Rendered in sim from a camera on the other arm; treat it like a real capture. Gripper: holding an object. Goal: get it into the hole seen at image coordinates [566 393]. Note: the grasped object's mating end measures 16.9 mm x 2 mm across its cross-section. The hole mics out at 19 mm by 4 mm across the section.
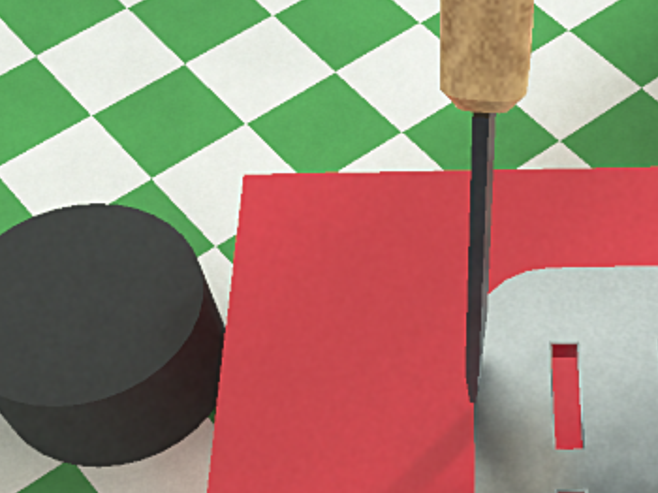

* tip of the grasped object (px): (474, 389)
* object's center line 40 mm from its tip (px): (484, 114)
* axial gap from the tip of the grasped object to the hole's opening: 0.0016 m
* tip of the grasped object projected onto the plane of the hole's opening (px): (475, 395)
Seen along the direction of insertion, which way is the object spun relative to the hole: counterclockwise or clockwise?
It's spun clockwise.
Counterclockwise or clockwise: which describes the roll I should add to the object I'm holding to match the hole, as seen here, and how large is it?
Counterclockwise, 5°.
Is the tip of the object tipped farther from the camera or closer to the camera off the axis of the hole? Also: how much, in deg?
closer, 23°
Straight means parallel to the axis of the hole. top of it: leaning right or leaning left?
right
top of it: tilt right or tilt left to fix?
left
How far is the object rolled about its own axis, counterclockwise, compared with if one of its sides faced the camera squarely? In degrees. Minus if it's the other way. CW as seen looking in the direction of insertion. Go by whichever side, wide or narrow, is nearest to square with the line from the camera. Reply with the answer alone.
-3
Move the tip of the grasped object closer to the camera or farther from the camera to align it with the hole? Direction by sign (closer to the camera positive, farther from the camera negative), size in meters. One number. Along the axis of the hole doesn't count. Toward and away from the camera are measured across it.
-0.0005
